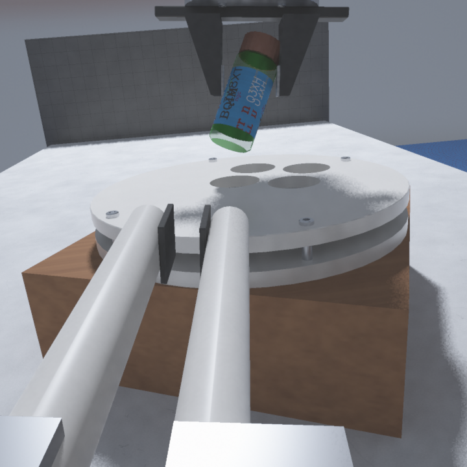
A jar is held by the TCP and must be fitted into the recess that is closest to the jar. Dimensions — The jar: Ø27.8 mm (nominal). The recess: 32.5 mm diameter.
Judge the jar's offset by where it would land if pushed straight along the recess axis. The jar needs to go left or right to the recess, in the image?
Right

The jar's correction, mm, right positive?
1.8 mm

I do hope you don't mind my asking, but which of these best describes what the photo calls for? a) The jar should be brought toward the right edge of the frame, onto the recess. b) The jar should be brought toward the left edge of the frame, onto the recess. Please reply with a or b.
a

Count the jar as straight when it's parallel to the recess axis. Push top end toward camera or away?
toward

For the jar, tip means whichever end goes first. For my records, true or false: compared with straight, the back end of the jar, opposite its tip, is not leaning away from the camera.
False

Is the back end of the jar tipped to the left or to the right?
right

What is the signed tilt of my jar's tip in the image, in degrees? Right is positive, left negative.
-23°

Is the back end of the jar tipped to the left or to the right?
right
